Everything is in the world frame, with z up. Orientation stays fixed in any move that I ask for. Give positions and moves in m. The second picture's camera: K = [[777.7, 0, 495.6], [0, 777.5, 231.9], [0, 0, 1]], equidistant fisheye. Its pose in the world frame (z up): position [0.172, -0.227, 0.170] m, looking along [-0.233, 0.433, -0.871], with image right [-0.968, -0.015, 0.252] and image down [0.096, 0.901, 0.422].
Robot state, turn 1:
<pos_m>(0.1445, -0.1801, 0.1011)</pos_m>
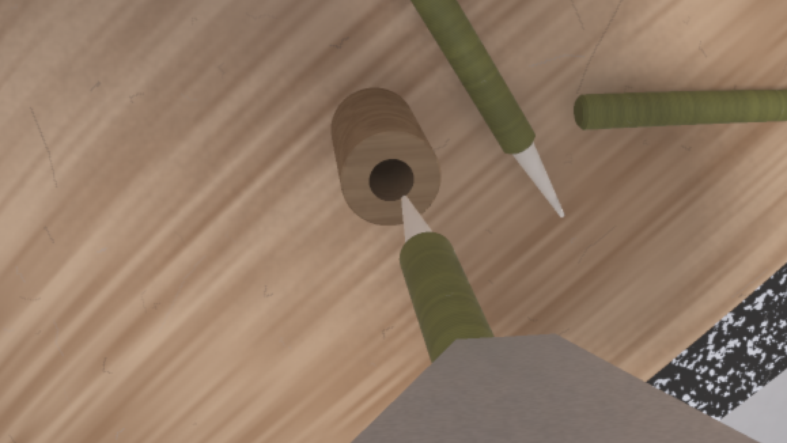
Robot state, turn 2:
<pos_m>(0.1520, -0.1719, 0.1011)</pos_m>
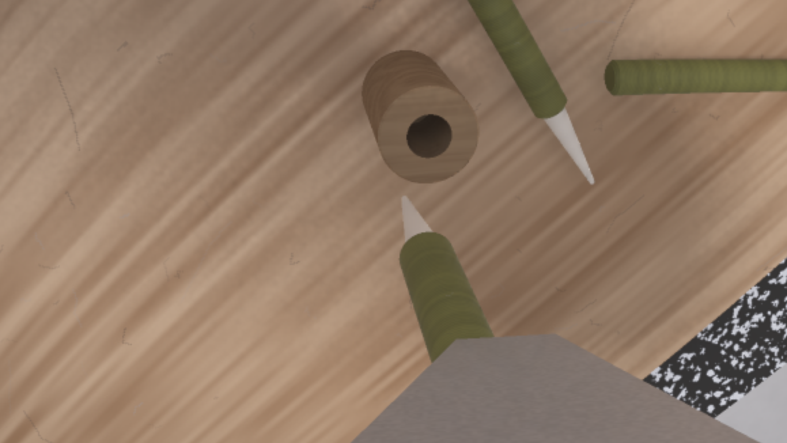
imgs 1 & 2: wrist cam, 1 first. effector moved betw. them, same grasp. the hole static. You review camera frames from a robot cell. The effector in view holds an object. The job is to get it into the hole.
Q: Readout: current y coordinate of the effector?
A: -0.1719

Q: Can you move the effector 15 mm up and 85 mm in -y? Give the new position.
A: (0.1520, -0.2569, 0.1161)

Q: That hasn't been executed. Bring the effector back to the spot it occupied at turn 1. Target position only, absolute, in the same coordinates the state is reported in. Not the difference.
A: (0.1445, -0.1801, 0.1011)
